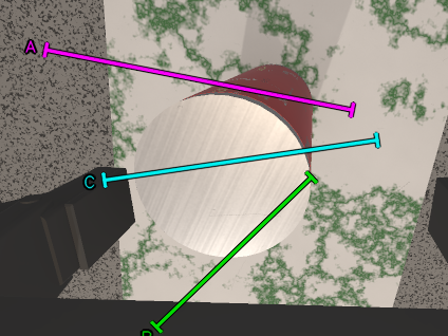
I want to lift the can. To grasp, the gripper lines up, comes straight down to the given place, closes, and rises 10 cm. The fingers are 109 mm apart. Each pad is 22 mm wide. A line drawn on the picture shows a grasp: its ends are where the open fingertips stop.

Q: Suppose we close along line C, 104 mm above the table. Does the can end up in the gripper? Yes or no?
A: Yes
